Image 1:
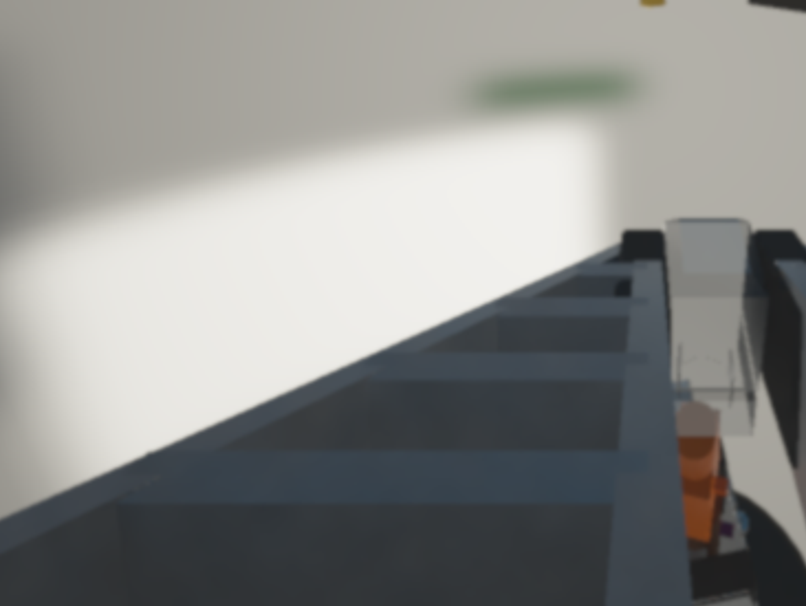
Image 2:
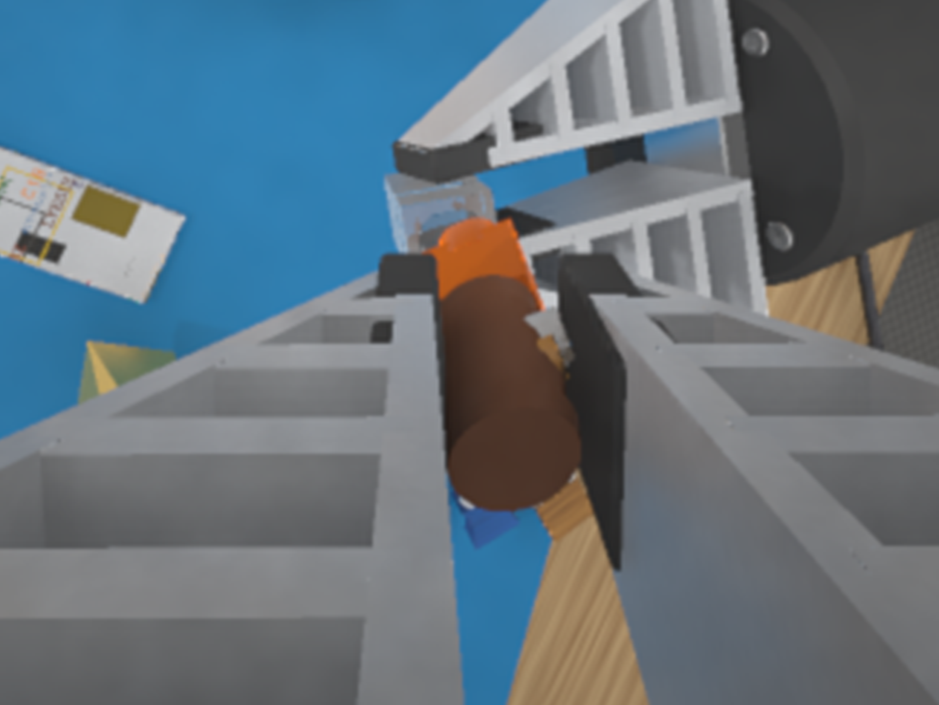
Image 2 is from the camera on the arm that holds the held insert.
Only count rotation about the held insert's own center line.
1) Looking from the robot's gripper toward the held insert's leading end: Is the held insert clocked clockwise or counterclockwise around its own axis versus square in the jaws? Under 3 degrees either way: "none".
Counterclockwise

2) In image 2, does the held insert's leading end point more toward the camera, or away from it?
Away
